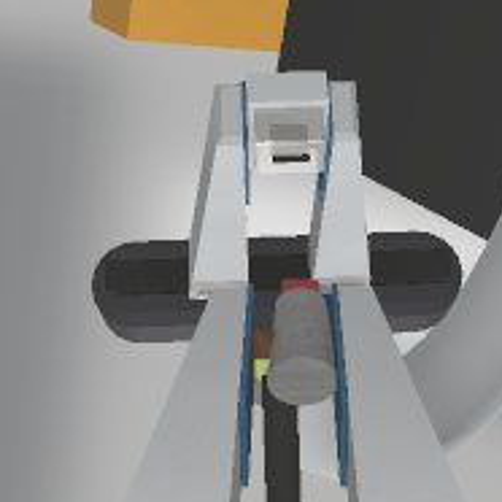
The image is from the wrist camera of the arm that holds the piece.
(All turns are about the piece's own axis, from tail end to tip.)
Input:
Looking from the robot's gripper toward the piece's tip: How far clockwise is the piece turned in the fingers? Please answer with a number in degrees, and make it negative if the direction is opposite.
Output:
0
